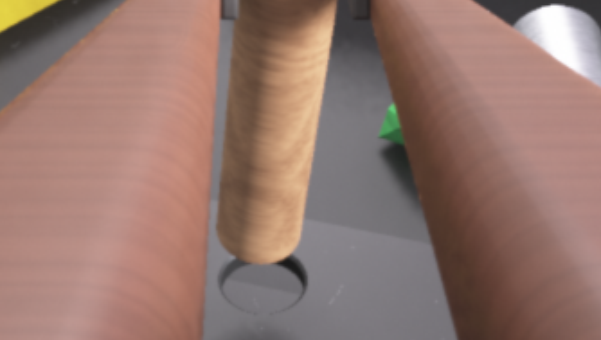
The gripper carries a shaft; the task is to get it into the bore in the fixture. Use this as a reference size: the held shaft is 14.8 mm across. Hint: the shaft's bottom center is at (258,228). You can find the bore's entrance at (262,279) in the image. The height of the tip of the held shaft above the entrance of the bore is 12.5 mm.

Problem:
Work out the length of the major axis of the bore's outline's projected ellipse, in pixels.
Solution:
83 px
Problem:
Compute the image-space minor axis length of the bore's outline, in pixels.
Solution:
63 px
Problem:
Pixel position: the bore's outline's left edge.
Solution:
(221,278)
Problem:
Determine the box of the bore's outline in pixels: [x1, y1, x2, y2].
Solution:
[221, 248, 304, 311]
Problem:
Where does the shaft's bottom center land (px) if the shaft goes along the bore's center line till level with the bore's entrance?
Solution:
(257,278)
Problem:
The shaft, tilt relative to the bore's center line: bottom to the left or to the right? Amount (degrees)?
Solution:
Left, 4°
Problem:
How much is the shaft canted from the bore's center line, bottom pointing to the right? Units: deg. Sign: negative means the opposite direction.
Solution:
-4
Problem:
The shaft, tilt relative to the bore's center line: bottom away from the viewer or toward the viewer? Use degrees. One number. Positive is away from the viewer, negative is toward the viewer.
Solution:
8
